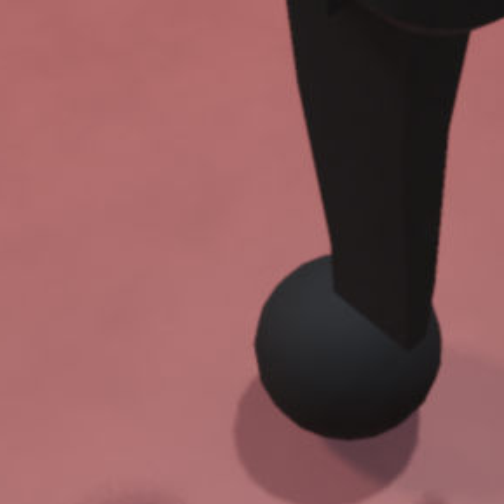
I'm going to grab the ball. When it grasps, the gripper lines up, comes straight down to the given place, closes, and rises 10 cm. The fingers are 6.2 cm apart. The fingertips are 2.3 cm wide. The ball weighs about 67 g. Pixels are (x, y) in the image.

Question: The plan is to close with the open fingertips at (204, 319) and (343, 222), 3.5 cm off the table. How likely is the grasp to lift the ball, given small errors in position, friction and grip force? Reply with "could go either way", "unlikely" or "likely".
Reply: unlikely
